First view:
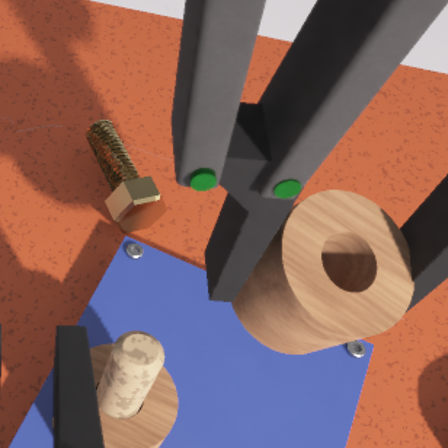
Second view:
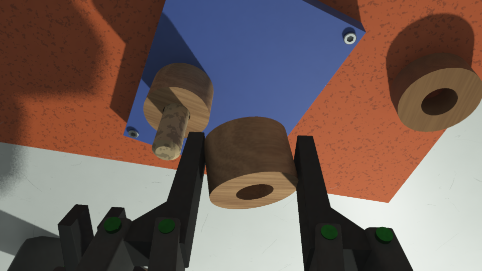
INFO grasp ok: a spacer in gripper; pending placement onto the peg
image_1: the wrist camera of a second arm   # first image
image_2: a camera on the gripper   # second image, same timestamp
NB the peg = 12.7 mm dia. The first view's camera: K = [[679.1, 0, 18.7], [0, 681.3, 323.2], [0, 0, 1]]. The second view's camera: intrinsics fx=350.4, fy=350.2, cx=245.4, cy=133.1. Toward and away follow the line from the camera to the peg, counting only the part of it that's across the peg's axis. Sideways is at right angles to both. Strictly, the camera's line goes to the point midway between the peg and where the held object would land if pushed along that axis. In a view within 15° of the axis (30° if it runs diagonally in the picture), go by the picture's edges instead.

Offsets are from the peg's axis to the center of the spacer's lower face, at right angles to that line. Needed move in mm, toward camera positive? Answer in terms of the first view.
31.6 mm
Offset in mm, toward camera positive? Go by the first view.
-31.6 mm
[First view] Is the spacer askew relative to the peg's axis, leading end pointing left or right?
left
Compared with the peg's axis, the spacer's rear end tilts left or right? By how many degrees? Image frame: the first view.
18.0° right
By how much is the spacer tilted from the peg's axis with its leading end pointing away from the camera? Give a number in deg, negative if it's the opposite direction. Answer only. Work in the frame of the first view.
8.3
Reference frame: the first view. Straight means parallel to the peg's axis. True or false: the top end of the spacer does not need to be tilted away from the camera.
False
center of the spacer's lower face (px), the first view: (286, 288)
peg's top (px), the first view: (140, 349)
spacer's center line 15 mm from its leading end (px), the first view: (327, 271)
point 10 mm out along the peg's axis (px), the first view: (149, 329)
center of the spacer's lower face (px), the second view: (245, 140)
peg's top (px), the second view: (165, 153)
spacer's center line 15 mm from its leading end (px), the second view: (251, 174)
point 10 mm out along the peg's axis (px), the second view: (160, 170)
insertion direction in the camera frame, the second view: [0.03, -0.67, 0.74]
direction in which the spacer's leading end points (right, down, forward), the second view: [-0.16, -0.84, 0.52]
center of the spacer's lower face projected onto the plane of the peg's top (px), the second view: (245, 128)
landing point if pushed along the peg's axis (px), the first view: (275, 303)
